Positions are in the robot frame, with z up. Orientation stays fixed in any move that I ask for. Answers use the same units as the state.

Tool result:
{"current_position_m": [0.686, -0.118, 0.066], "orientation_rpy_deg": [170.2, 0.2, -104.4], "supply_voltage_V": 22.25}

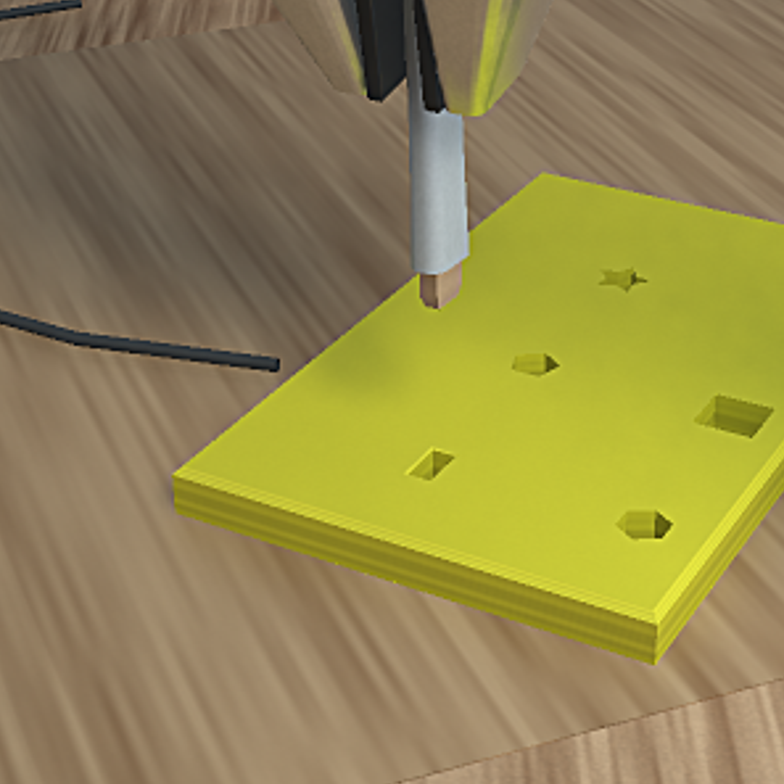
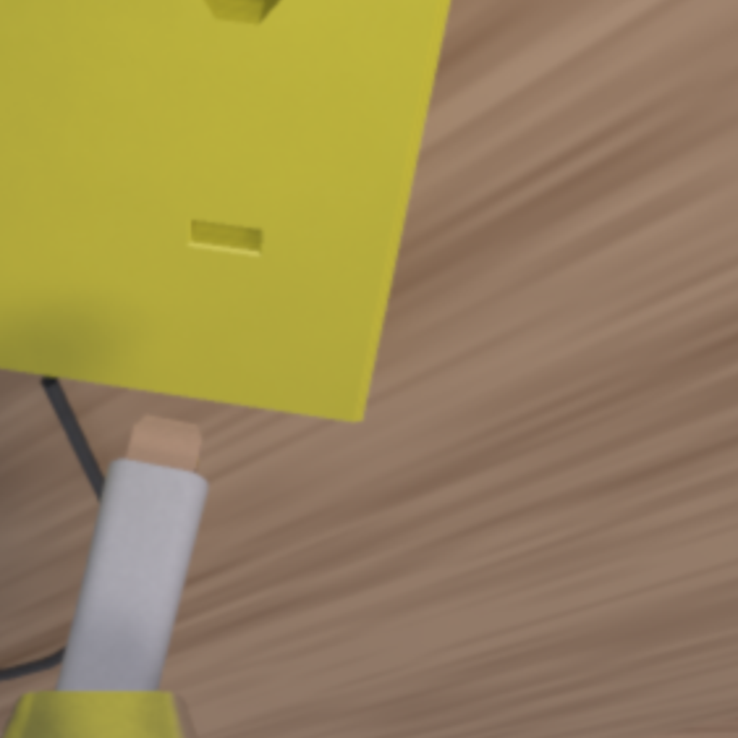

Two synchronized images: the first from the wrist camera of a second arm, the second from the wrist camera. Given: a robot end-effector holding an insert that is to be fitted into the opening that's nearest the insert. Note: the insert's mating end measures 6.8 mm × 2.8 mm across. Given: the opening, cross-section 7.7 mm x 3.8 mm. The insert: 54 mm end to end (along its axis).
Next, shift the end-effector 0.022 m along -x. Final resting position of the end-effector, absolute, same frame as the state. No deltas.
[0.664, -0.118, 0.066]

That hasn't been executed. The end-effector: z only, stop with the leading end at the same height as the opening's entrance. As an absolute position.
[0.686, -0.118, 0.040]
